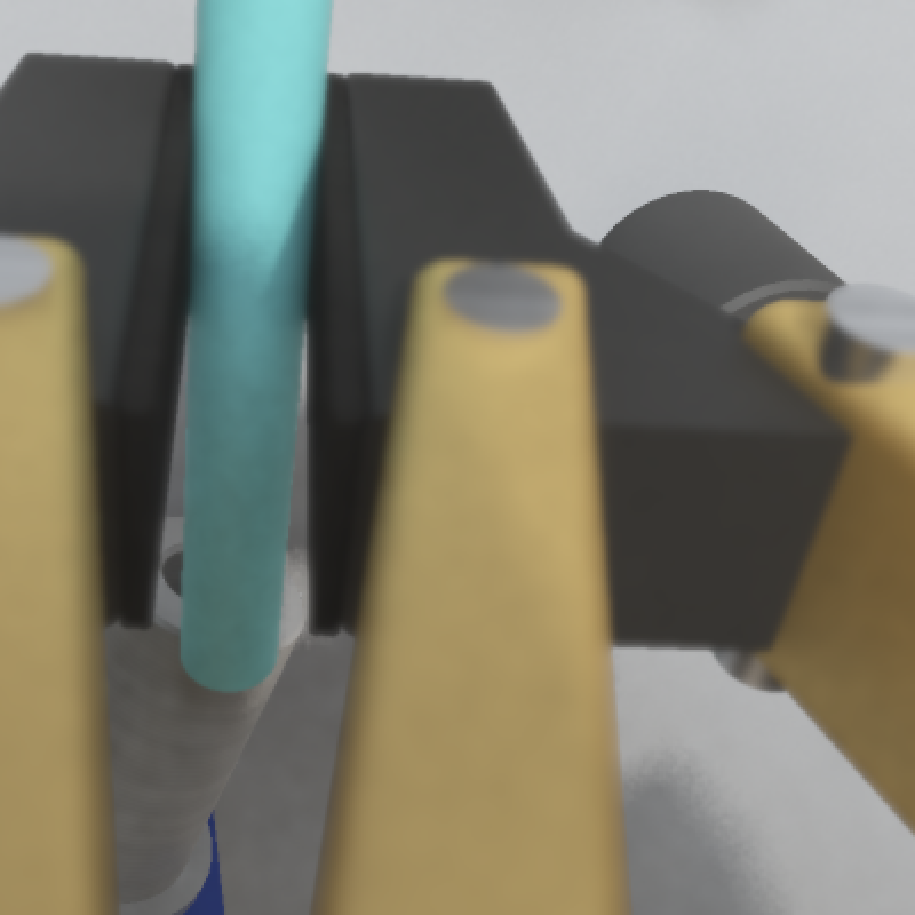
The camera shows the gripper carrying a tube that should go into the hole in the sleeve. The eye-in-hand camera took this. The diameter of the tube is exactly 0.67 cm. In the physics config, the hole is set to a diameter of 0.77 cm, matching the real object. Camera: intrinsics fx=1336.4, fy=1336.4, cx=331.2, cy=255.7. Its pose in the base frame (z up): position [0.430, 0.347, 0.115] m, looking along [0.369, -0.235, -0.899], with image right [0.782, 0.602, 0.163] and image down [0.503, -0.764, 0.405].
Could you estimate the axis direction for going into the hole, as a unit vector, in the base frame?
[0.25, -0.97, 0.00]
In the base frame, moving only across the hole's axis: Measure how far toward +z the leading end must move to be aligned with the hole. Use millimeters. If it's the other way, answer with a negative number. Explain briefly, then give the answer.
Move to the right ≈ -3.4 mm, along [0.91, 0.23, 0.35]
Move further from the camera ≈ 11.5 mm, along [0.34, 0.09, -0.94]
z: -3.4 × 0.35 + 11.5 × -0.94 = -12.0 mm
Final answer: -12.0
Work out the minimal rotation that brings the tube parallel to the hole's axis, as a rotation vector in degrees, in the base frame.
[-10, -2, -20]
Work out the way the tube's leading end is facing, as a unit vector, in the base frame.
[0.56, -0.81, -0.17]
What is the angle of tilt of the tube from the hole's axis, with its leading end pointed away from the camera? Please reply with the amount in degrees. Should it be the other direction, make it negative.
+17
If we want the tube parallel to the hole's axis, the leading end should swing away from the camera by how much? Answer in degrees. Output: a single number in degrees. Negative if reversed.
-17
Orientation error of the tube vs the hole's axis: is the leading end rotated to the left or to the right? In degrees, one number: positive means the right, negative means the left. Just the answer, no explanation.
+15
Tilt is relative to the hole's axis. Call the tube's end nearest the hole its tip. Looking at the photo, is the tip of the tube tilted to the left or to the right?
To the right.
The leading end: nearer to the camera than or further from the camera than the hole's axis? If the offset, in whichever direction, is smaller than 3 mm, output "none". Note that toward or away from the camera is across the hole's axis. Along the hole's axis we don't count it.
nearer
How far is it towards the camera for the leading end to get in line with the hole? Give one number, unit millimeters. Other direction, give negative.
-11.5
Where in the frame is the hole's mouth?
[211, 578]
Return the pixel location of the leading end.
[229, 652]
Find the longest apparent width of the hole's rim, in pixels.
99 px
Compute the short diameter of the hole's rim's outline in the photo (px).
56 px
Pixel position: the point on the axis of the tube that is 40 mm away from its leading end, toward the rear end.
[257, 137]
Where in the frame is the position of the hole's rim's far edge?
[223, 554]
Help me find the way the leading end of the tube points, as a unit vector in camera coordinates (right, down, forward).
[-0.08, 0.83, 0.55]
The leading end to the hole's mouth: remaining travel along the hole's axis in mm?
2.8 mm
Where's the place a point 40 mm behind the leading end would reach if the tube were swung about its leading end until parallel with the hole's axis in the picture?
[477, 129]
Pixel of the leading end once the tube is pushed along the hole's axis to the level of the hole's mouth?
[214, 683]
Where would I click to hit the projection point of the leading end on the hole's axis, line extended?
[224, 549]
